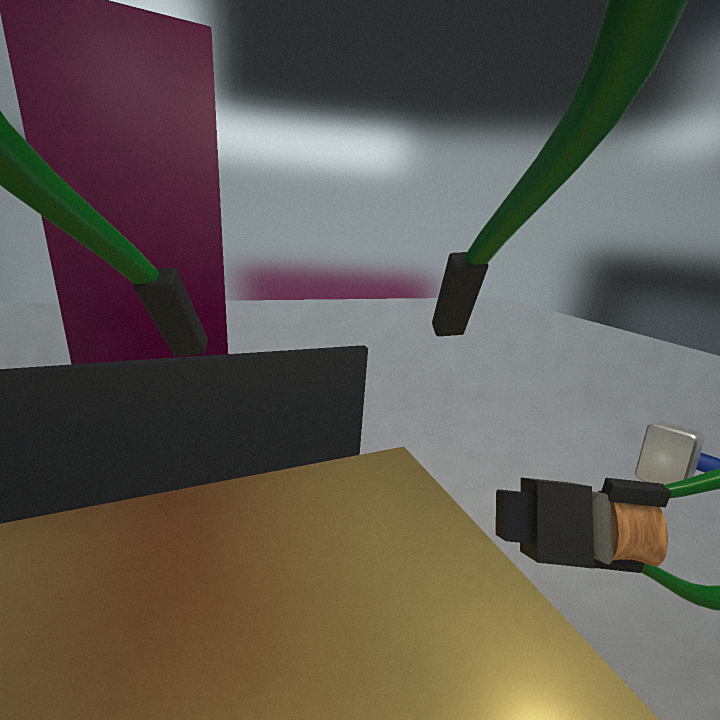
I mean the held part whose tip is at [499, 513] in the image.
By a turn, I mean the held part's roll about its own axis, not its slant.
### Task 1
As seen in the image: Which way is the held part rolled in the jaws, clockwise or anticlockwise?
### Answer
Anticlockwise
